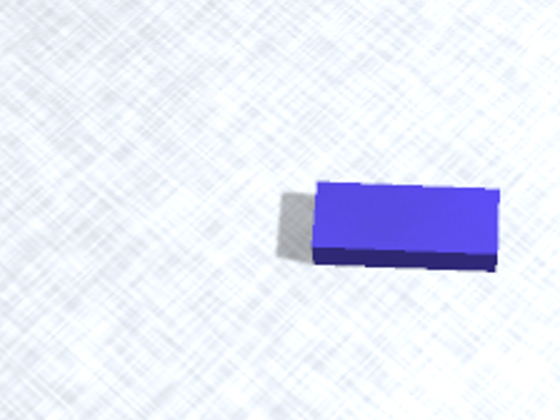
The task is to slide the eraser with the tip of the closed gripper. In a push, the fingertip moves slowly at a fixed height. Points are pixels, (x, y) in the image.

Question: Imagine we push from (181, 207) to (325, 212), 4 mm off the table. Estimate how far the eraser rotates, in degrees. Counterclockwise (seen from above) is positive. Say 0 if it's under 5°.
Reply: 0
